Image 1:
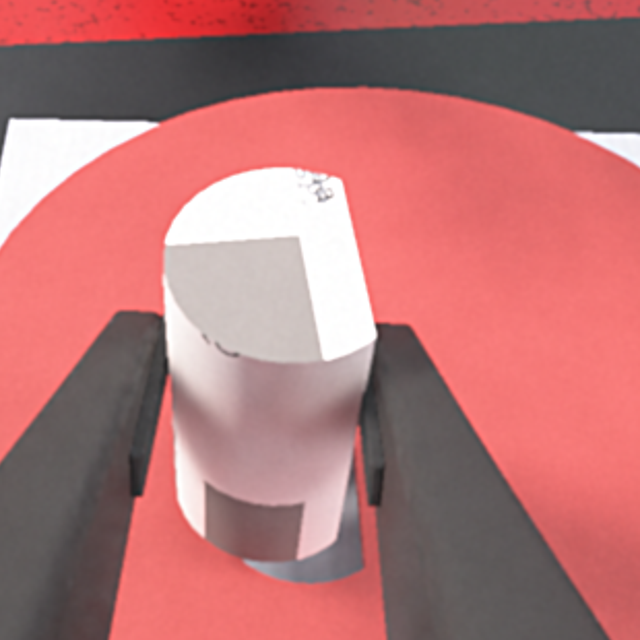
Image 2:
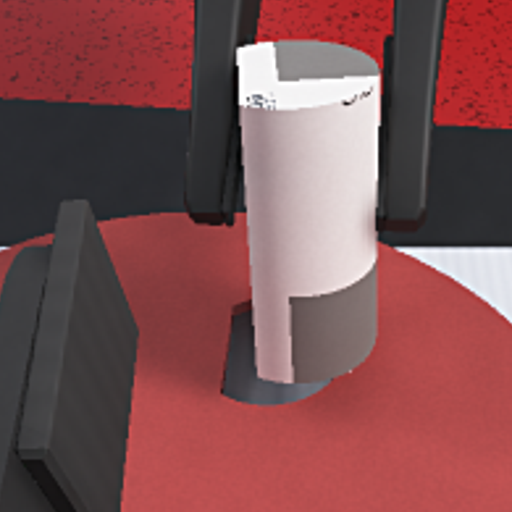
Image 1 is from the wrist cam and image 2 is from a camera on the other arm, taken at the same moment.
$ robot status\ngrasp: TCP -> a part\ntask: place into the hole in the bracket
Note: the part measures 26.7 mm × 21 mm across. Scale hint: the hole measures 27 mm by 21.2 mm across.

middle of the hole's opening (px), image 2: (270, 348)
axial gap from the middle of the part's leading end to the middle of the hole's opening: 4.9 mm
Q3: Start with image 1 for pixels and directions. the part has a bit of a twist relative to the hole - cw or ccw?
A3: ccw
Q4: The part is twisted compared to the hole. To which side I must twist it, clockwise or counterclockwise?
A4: Clockwise
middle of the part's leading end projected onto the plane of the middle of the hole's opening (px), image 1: (269, 495)
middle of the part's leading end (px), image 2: (299, 333)
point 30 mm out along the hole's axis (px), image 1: (321, 367)
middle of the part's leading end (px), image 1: (270, 476)
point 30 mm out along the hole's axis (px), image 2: (260, 214)
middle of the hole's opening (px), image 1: (306, 502)
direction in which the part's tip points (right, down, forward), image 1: [-0.08, 0.57, 0.82]
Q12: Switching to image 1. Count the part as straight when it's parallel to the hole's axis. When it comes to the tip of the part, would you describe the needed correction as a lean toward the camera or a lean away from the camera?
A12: Toward
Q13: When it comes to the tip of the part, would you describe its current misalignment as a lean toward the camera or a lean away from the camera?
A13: Away
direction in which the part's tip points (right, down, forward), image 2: [0.05, 0.86, 0.50]
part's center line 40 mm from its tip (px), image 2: (291, 125)
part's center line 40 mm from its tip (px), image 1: (284, 308)
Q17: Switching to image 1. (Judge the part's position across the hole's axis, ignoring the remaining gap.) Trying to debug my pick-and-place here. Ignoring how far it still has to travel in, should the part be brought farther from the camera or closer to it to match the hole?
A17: Closer
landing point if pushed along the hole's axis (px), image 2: (300, 353)
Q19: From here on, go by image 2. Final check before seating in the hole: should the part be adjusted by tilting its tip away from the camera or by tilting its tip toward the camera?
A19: It should be adjusted by tilting its tip 7° away from the camera.
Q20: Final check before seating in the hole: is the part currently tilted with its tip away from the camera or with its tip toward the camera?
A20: It is tilted with its tip 7° toward the camera.
